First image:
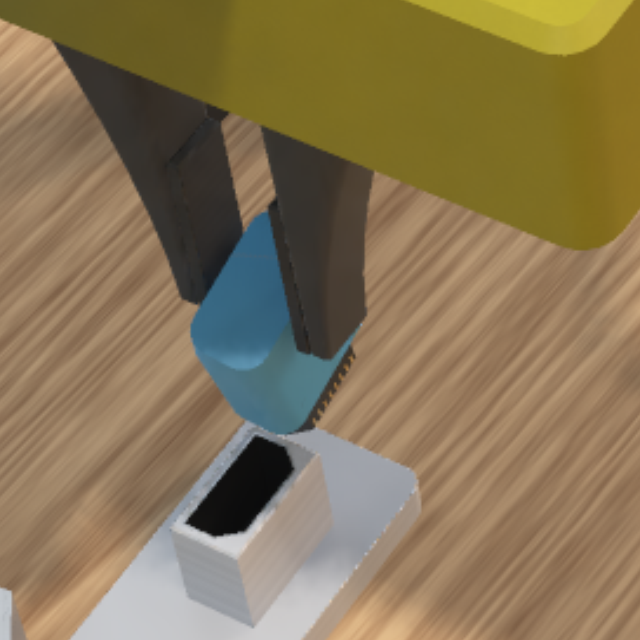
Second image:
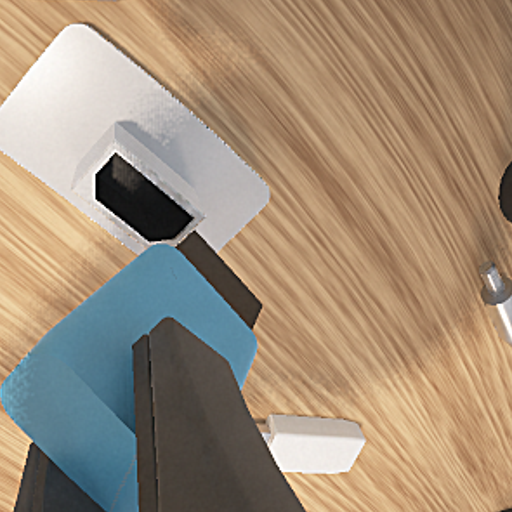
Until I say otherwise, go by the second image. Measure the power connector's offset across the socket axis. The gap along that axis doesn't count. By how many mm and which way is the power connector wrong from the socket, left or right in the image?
10.2 mm right
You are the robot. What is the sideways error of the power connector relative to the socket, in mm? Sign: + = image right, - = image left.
+10.2 mm
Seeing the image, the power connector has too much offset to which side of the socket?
The right
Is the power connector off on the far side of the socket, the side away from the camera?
Yes
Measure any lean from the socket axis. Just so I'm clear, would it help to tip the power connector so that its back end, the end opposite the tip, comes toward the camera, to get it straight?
No
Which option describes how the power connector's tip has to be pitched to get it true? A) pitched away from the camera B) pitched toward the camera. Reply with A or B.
B
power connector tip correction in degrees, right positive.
-22
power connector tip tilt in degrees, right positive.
22
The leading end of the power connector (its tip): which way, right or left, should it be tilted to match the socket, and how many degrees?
Left, 22°
